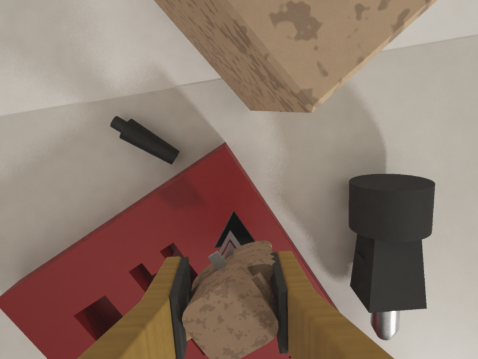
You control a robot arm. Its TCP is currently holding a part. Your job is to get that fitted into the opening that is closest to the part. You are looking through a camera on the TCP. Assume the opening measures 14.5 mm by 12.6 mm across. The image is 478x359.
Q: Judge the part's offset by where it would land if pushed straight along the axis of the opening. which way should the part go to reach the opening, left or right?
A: right

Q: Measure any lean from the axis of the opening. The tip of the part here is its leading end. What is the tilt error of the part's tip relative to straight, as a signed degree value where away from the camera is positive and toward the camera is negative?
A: -2°

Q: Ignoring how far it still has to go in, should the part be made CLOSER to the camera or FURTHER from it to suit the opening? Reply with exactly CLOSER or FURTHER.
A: CLOSER
